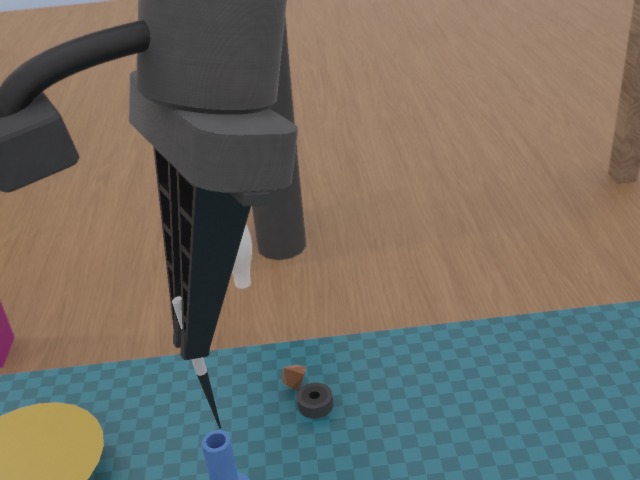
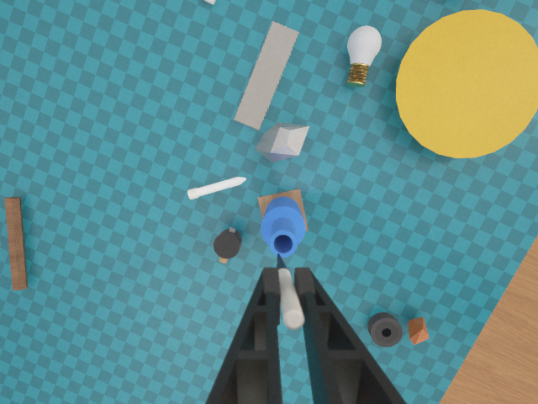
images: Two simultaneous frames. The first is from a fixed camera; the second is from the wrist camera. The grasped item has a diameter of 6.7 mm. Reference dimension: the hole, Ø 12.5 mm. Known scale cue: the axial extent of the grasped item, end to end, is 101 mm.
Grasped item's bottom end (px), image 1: (220, 428)
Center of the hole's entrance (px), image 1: (215, 440)
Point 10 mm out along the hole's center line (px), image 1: (213, 429)
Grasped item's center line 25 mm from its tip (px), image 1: (210, 399)
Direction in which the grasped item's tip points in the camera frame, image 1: [0.17, 0.84, 0.52]
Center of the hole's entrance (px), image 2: (283, 244)
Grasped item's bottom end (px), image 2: (278, 254)
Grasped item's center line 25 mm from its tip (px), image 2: (280, 264)
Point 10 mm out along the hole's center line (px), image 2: (283, 247)
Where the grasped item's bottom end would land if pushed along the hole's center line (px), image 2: (278, 249)
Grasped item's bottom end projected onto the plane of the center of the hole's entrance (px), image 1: (223, 441)
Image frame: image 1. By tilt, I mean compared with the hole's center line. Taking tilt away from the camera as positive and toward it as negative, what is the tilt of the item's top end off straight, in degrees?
+3°
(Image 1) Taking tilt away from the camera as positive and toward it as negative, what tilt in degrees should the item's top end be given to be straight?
-3°
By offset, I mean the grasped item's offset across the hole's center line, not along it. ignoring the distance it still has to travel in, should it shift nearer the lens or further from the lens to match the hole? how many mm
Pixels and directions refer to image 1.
further from the lens, 2.0 mm
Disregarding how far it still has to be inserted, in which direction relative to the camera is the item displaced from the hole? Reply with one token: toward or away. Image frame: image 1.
toward
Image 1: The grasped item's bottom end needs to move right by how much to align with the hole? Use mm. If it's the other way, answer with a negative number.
-4.2
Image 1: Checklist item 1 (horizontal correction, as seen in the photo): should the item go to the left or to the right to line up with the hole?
Left
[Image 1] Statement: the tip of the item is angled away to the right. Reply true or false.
true
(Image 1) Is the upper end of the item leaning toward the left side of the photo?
Yes
